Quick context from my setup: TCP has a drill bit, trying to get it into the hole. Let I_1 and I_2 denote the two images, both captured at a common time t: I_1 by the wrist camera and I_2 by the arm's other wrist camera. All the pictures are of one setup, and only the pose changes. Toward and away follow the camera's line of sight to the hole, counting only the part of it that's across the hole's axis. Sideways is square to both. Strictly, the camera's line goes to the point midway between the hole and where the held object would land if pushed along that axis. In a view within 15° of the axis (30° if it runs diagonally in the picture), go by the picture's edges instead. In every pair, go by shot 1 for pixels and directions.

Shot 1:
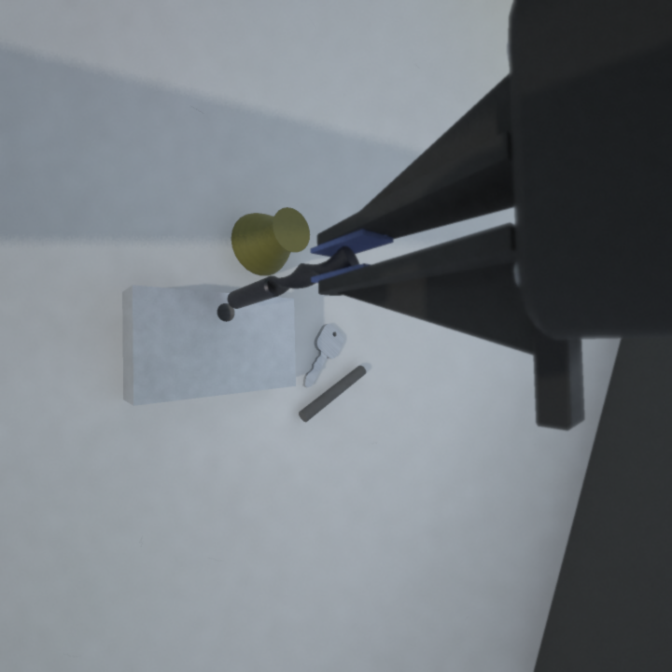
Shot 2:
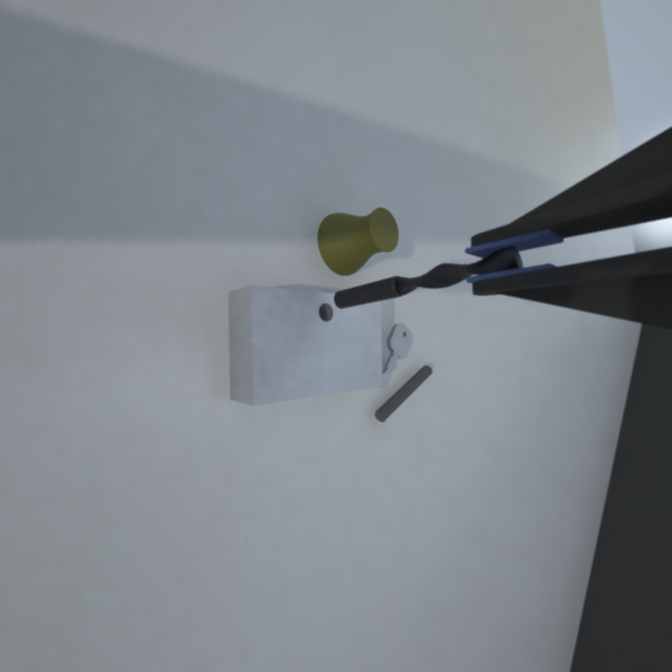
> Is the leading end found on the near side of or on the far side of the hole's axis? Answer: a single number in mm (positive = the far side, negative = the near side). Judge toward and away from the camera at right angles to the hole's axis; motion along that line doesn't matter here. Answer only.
2.0
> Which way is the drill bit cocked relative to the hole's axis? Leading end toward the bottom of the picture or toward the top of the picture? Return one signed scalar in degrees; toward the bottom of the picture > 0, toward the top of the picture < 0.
3
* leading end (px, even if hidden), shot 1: (235, 300)

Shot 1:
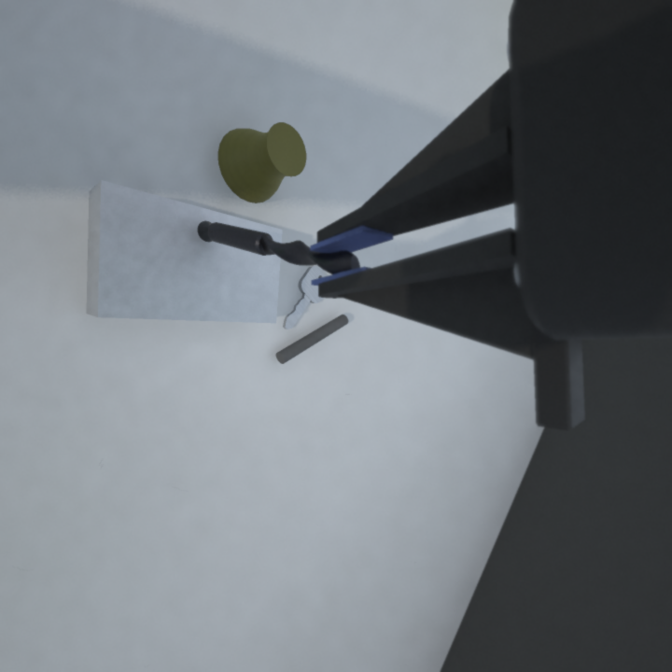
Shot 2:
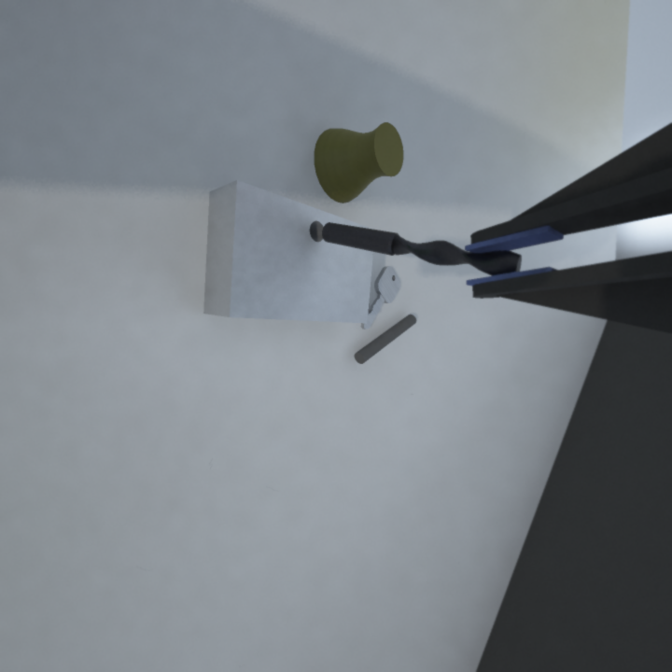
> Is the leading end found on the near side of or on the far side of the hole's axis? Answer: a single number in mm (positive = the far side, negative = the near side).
1.4
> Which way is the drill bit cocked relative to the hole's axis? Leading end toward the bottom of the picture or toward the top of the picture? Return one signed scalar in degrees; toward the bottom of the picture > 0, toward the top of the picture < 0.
-13
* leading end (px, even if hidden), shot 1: (215, 232)

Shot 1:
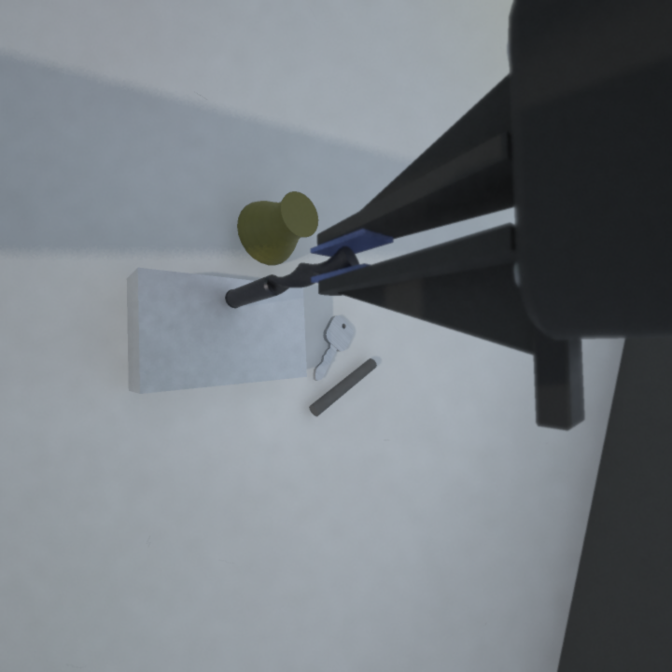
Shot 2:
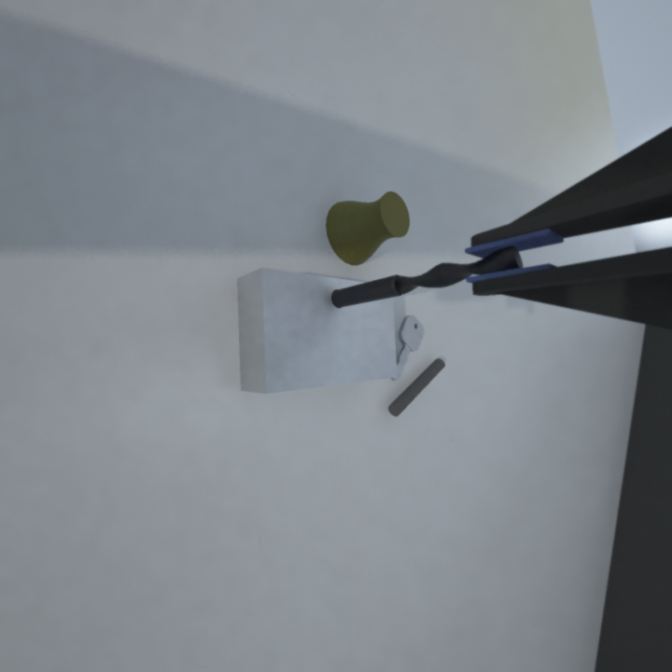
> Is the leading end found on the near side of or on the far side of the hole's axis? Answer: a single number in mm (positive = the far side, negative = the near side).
0.1
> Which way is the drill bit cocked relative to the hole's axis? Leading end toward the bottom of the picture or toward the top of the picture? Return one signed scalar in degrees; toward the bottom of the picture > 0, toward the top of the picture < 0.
0
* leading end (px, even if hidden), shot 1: (234, 298)

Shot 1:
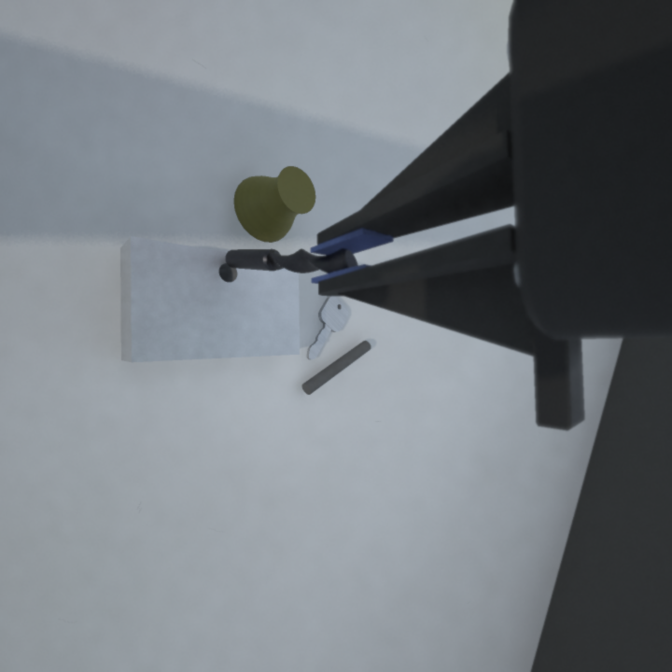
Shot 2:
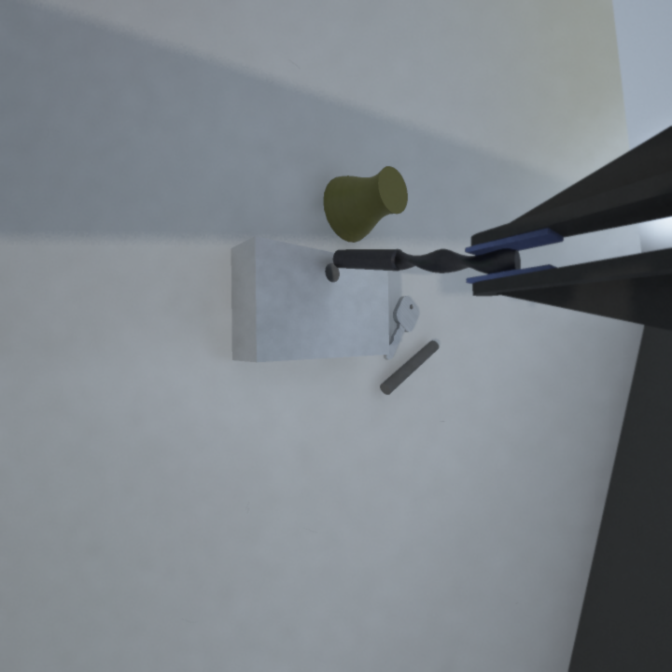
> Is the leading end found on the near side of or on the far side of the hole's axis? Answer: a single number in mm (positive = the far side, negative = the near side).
4.1
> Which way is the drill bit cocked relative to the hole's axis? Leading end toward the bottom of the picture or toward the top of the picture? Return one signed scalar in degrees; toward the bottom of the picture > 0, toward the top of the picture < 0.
-11
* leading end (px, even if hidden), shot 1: (233, 258)

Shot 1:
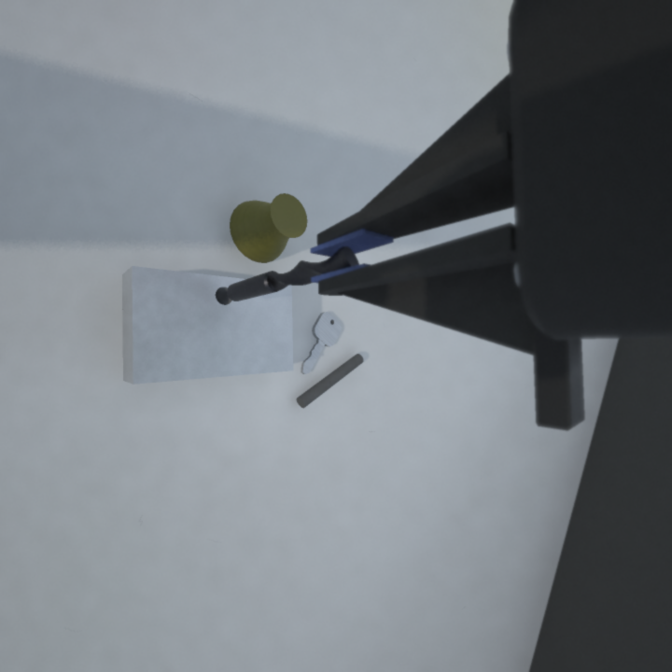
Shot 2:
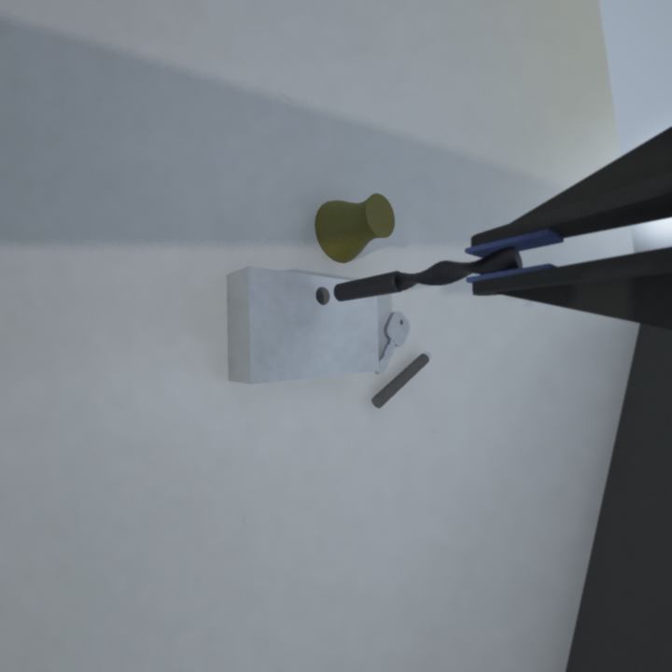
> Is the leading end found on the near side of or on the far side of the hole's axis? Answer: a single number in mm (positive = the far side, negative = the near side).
0.0
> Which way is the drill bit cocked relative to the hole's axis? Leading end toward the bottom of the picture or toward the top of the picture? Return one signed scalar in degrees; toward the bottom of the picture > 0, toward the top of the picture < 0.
0
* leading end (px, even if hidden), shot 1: (234, 292)

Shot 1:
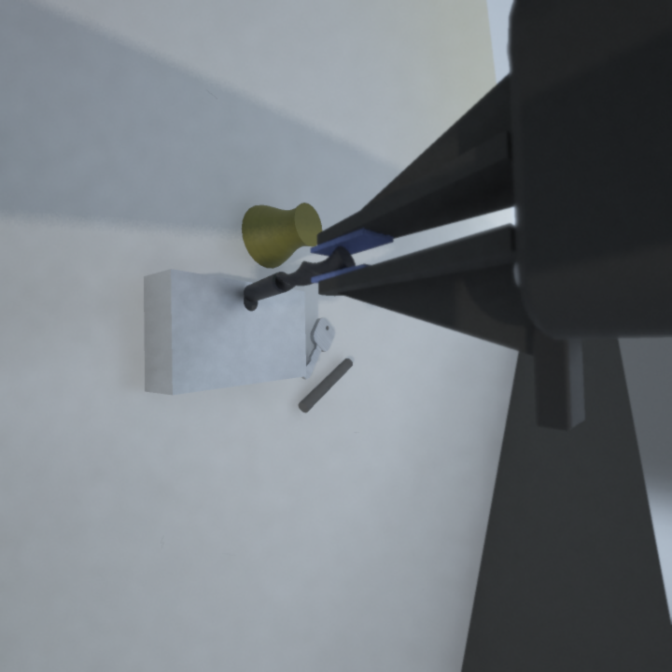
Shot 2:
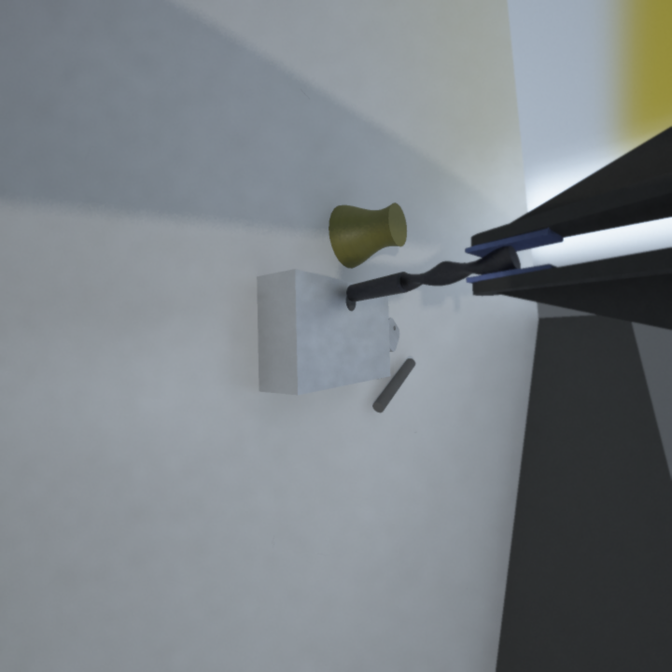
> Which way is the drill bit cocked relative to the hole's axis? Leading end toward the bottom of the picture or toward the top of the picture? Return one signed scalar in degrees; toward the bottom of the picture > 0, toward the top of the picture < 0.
4
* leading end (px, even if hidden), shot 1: (251, 293)
